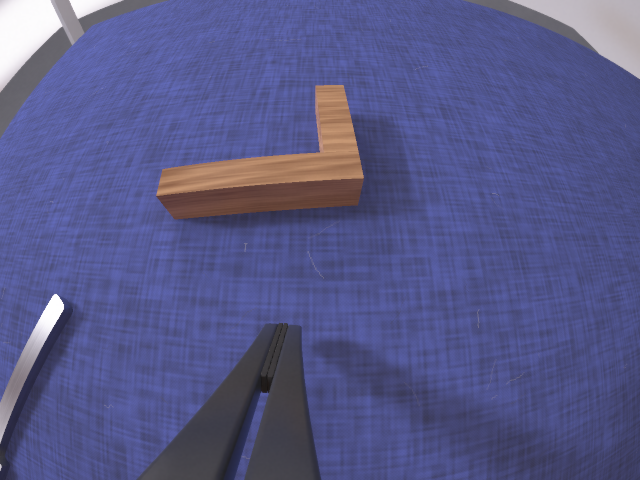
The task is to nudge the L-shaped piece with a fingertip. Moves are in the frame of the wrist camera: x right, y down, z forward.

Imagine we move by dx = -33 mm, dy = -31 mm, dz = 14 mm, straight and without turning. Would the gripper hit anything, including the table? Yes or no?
No

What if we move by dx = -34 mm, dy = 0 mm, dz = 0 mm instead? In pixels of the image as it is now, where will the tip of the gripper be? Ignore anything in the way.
(201, 326)
